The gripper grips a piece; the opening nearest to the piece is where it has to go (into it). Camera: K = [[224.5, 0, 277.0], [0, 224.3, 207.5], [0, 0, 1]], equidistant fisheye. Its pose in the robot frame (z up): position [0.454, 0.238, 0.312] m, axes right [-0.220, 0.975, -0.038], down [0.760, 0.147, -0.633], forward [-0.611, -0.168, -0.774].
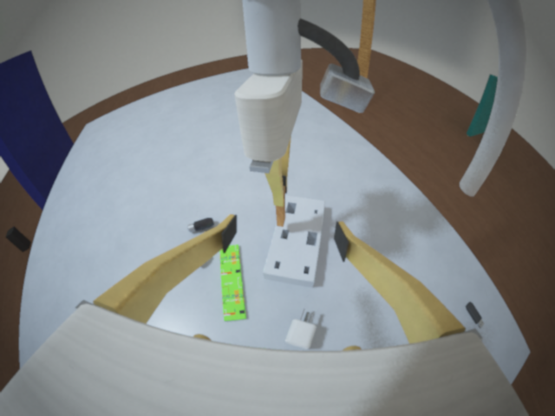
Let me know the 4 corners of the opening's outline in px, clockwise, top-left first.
(282, 229), (289, 230), (287, 239), (280, 238)

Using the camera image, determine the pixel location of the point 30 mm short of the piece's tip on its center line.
(280, 209)

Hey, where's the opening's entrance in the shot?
(284, 234)

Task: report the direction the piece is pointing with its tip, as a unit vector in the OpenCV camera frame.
[0.04, 0.63, 0.77]

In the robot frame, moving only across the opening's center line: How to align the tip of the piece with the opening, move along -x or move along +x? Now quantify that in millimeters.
+x, 7 mm

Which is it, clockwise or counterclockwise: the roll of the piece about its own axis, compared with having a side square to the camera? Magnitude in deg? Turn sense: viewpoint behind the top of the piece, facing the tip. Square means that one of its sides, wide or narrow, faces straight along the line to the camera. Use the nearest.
clockwise, 14 degrees

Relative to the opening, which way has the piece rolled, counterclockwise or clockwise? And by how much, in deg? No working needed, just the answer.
0 degrees

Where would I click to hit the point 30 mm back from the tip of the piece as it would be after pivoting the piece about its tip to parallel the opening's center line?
(280, 209)

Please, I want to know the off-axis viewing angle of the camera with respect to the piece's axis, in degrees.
36 degrees

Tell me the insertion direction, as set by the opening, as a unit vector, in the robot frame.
[0.00, 0.00, -1.00]

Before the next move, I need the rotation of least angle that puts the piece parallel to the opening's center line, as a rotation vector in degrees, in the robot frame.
[0, 0, 0]

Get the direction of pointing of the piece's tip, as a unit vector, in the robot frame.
[0.00, 0.00, -1.00]

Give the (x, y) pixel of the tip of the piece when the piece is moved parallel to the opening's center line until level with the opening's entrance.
(281, 229)

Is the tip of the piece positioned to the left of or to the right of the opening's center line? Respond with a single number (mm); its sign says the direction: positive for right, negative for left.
-5

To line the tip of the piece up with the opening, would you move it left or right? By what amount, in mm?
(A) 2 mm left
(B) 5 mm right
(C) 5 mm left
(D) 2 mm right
B

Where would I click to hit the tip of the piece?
(281, 222)

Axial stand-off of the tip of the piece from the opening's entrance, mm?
Unclear at this size: probably 10 to 45 mm. A closer look would help.

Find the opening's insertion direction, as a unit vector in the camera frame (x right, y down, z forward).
[0.04, 0.63, 0.77]

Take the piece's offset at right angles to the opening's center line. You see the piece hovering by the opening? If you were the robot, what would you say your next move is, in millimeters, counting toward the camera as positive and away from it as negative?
+9 mm
